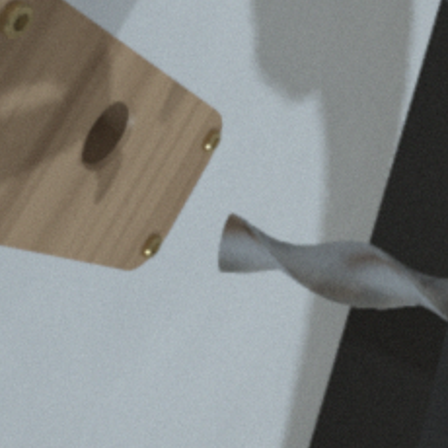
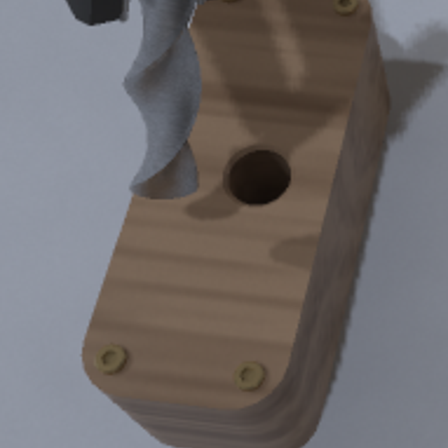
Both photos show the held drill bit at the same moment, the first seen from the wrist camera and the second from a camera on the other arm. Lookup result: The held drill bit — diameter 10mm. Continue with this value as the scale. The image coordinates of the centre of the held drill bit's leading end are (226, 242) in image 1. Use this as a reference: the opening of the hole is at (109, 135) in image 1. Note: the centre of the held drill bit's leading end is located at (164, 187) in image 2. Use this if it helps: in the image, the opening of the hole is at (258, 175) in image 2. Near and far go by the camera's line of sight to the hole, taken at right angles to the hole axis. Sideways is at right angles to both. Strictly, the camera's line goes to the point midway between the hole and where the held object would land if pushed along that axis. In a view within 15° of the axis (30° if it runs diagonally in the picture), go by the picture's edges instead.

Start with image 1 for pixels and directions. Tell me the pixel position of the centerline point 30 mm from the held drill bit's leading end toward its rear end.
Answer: (394, 283)
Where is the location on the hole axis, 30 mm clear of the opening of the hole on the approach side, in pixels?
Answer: (271, 218)
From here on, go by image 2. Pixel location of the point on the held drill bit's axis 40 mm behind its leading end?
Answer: (161, 10)
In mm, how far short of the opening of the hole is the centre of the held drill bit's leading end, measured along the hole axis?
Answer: 21 mm
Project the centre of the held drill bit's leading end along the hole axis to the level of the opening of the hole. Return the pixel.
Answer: (199, 242)
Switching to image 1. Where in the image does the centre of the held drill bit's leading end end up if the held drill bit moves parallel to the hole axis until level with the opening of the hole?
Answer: (123, 187)
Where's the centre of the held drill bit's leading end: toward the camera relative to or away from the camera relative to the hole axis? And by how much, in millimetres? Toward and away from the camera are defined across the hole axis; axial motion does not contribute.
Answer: Away, 14 mm
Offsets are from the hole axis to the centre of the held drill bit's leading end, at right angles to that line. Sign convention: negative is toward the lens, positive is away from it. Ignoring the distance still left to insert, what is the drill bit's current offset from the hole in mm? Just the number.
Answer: 14
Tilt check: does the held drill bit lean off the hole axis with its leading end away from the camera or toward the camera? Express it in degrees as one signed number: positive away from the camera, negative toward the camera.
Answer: 10
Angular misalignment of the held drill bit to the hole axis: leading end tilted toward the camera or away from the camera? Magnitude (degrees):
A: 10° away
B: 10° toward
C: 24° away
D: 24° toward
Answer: A
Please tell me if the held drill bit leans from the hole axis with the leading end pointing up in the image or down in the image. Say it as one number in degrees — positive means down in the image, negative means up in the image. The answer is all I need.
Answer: 12
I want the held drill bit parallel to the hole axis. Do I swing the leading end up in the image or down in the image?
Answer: Up
